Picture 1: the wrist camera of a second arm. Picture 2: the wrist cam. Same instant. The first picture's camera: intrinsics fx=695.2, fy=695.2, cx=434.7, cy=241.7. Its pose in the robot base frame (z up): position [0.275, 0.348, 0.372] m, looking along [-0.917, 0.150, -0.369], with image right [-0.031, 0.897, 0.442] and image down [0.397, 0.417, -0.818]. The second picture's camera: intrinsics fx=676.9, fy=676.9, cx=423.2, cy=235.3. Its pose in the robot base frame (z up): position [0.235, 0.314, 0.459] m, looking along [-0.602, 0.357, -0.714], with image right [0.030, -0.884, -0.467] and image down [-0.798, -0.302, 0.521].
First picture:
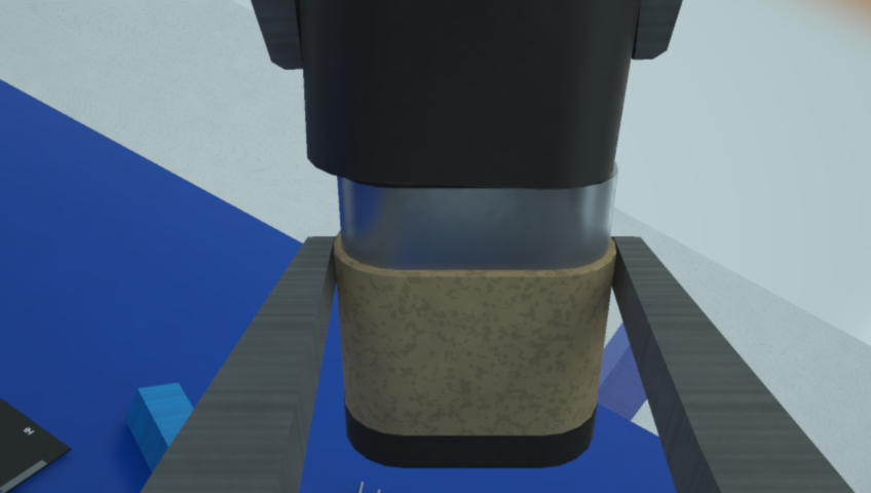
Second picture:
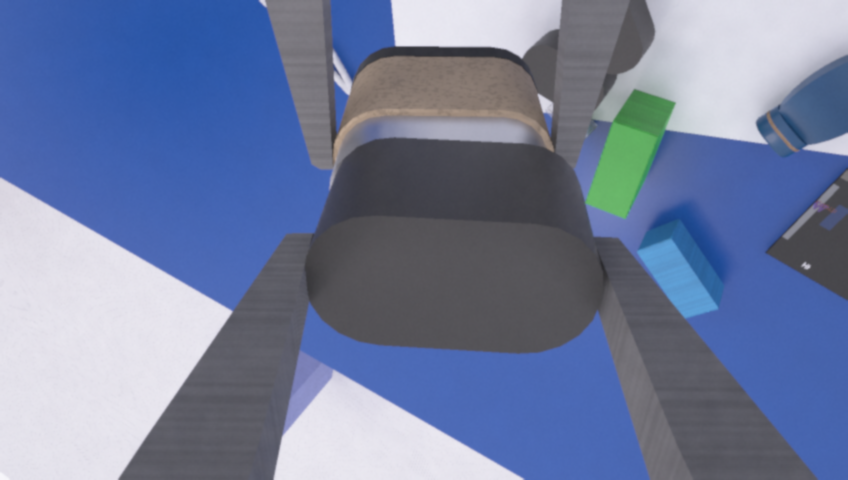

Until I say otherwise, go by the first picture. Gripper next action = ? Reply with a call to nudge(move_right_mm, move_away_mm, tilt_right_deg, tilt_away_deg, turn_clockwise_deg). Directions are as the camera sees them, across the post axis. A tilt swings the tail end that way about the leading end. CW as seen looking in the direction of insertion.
nudge(3.1, 0.3, -2, 0, -1)

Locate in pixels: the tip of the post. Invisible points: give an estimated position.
(476, 161)

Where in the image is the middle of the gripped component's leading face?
(459, 155)

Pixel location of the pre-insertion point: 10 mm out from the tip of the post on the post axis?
(477, 109)

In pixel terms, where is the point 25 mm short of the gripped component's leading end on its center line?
(467, 18)

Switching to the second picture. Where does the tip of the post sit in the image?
(442, 199)

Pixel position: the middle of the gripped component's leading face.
(456, 201)

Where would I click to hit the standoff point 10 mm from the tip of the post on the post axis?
(442, 222)

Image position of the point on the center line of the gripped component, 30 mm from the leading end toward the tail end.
(452, 280)

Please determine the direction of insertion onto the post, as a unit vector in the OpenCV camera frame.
[0.03, -0.56, 0.83]

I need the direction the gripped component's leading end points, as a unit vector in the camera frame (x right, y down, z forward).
[0.07, -0.56, 0.83]

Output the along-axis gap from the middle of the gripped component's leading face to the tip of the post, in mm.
1.2 mm

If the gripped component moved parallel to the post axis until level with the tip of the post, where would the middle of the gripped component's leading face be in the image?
(456, 198)

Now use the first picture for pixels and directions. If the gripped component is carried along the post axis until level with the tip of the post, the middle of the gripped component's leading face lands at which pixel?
(459, 161)
